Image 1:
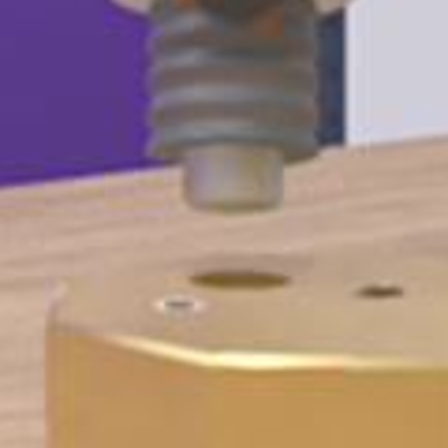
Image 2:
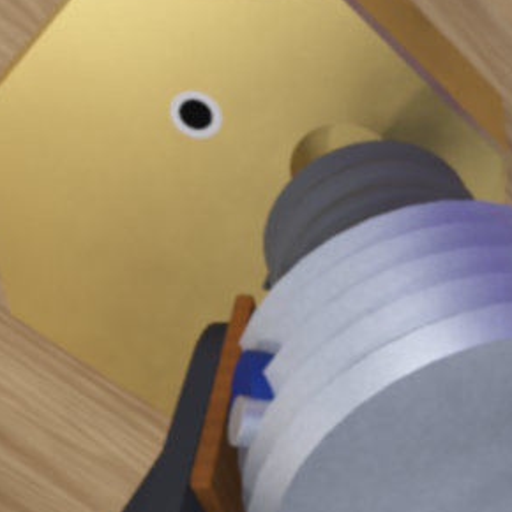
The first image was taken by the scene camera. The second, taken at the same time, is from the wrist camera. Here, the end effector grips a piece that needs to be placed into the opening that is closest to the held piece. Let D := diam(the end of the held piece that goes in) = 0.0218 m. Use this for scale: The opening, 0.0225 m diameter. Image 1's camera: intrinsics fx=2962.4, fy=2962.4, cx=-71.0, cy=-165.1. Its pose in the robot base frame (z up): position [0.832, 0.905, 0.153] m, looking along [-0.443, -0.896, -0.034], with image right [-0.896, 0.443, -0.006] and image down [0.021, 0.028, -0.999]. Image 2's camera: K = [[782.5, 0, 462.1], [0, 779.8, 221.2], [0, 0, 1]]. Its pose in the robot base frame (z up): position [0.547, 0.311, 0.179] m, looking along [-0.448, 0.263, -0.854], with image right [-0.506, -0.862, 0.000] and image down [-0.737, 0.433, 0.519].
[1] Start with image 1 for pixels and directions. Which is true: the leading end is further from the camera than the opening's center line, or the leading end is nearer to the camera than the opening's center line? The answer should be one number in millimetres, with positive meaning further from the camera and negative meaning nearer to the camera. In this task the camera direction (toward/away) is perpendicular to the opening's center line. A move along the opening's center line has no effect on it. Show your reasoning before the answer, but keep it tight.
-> Image 1: leading end at [233, 206], opening at [239, 280]
Image 2: leading end at [358, 205], opening at [344, 173]
Let g be the gap along the axis, d the offset away from image 1's camera, and s the offset to the right in image 1
s ≈ -1.3 mm
In image 1 it looks 15.6 mm out along the axis: 0.98 g + 0.18 d = 15.6
In image 2 it looks 3.9 mm across the axis (right is positive): 0.96 d + 0.28 s = 3.9
Solving: g = 15.1 mm, d = 4.4 mm
So: 4.4
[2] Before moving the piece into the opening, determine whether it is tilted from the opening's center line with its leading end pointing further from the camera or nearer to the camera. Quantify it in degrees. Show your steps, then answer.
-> If it were straight, the piece would be seen about 81° from end-on
It's seen about 100° from end-on
Its back end leans 100 - 81 = 19° further from the camera, so its leading end points nearer to the camera
So: Nearer, 19 deg
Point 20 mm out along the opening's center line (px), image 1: [239, 186]
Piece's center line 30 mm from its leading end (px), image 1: [233, 70]
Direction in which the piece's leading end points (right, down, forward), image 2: [-0.32, -0.50, 0.80]
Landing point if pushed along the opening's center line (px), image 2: [366, 168]
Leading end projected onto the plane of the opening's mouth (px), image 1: [233, 276]
